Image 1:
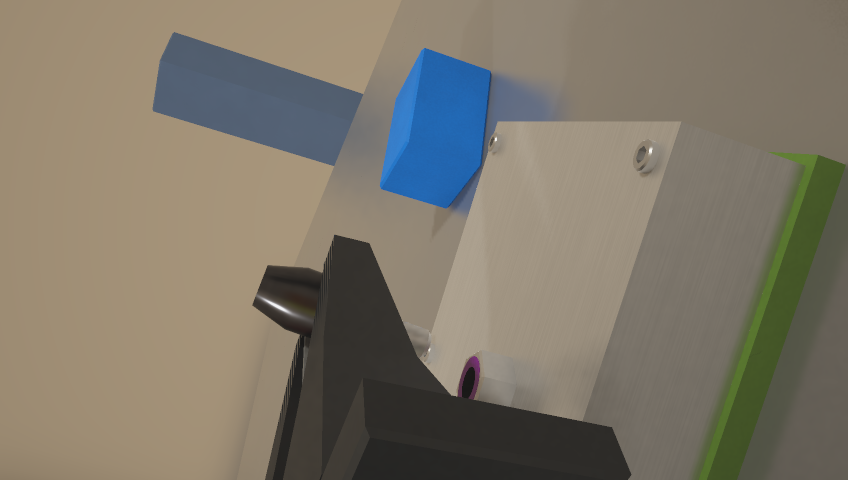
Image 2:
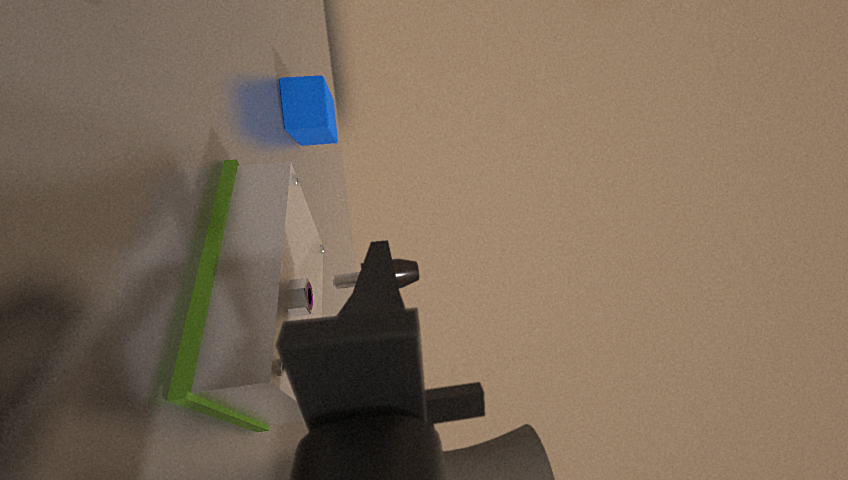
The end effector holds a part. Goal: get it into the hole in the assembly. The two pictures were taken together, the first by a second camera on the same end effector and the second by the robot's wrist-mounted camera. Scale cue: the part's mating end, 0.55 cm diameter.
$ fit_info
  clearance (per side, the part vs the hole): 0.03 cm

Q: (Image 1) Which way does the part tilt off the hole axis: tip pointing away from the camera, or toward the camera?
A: Toward
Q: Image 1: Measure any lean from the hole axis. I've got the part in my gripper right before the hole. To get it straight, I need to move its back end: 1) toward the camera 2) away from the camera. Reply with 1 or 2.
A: 1
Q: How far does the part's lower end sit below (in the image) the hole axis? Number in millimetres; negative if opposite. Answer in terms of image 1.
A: -4.9
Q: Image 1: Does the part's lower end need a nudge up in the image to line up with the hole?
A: No
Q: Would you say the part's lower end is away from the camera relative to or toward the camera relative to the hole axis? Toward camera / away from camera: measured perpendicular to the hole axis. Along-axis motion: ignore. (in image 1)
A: Away
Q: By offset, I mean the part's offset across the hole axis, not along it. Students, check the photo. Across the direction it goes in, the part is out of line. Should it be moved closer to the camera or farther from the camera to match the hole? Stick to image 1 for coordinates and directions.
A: Closer
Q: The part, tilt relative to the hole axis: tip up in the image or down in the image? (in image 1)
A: Down
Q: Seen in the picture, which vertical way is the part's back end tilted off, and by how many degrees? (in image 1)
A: Up, 5°
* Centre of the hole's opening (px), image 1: (468, 383)
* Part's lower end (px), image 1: (427, 345)
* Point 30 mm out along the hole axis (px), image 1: (308, 343)
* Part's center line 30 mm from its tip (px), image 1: (274, 290)
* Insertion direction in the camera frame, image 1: [0.93, 0.27, 0.23]
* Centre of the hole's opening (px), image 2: (309, 296)
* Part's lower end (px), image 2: (333, 282)
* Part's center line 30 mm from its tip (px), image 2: (410, 271)
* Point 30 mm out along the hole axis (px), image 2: (392, 286)
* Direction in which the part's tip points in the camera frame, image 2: [-0.97, 0.12, -0.21]
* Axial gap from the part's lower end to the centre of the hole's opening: 7.7 mm
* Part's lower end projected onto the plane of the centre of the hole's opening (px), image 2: (312, 284)
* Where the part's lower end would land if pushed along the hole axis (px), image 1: (465, 355)
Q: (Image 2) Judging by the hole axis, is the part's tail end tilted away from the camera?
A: Yes
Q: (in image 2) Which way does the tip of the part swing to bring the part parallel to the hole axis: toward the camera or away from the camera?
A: Away
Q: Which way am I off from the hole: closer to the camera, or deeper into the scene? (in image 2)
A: Deeper into the scene.
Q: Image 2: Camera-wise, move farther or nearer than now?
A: Nearer
